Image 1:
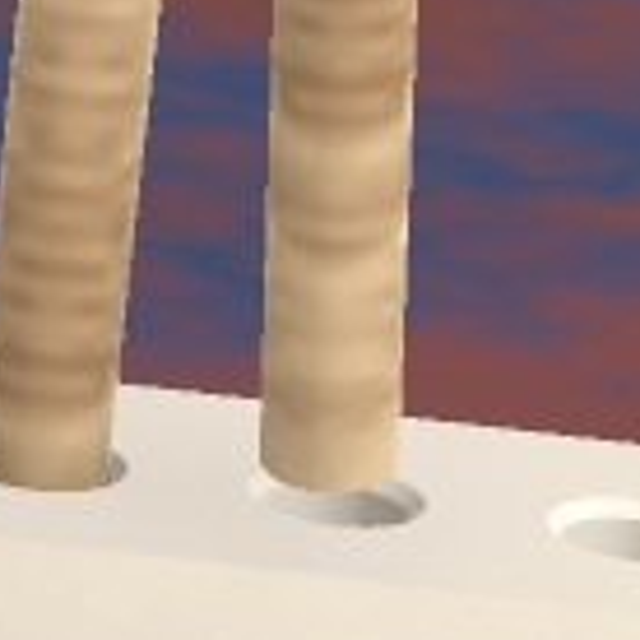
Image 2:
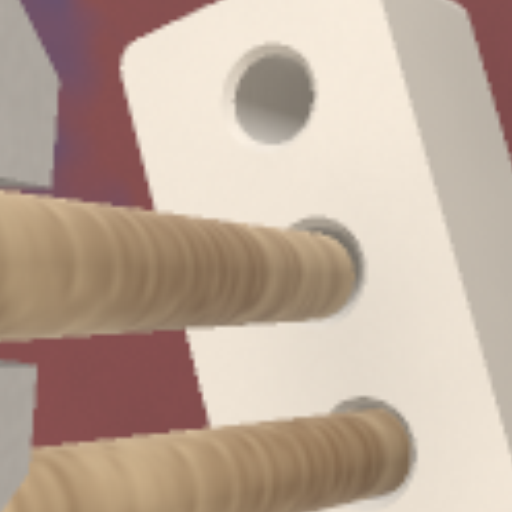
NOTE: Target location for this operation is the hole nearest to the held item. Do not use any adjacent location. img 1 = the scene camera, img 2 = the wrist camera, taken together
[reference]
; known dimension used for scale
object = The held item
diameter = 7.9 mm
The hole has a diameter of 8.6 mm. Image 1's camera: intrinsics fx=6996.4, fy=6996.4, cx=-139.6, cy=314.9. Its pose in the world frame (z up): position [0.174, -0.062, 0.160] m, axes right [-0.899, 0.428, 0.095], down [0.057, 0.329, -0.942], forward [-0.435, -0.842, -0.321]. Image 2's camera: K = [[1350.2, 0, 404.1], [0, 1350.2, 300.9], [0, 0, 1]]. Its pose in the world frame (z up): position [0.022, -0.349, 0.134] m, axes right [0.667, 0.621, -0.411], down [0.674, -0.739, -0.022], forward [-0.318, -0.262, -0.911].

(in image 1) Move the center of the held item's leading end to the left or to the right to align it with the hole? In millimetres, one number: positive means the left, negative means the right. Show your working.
Tip at (328, 459), hole at (336, 495)
Gap along the axis ≈ 2.4 mm
Pushed straight in, it lands at (323, 498)
Its miss has a component of 12.6 px to the left
Scale that way ≈ 17.5 px/mm
Offset = 12.6 / 17.5 = 0.7 mm
Answer: -0.7
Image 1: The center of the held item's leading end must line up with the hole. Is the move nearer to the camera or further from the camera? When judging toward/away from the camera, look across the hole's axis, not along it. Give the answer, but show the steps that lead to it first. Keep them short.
Image 1: tip at (328, 459), hole at (336, 495)
Image 2: tip at (312, 276), hole at (315, 272)
Let g be the gap along the axis, d the offset away from image 1's camera, and s the offset to the right in image 1
s ≈ -0.7 mm
In image 1 it looks 2.0 mm out along the axis: 0.94 g + 0.34 d = 2.0
In image 2 it looks 0.3 mm out along the axis: 0.47 g + 0.82 d + 0.32 s = 0.3
Solving: g = 2.4 mm, d = -0.7 mm
Answer: further
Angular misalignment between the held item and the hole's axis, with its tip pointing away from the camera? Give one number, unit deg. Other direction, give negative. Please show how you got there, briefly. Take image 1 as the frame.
If it were straight, the held item would be seen about 71° from end-on
It's seen about 61° from end-on
Its rear end leans 71 - 61 = 10° nearer to the camera, so its tip points further from the camera
Answer: 10
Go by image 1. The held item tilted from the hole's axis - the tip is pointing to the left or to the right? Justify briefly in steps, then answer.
Tip at (328, 459)
20 mm back along its center line: (340, 145)
If it were straight, that would be at (370, 126)
The difference has a component of 27.4 px to the left
At about 17.89 px/mm, that's 27.4 / 17.89 = 1.5 mm
Its rear end leans asin(1.5 / 20) = 4° that way, so its tip points to the right
Answer: right
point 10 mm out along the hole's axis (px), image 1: (357, 330)
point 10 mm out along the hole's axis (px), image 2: (260, 267)
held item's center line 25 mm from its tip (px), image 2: (204, 273)
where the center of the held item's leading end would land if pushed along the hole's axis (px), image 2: (324, 277)
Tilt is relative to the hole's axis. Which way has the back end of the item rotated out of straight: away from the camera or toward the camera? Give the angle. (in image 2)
Toward the camera, 10°
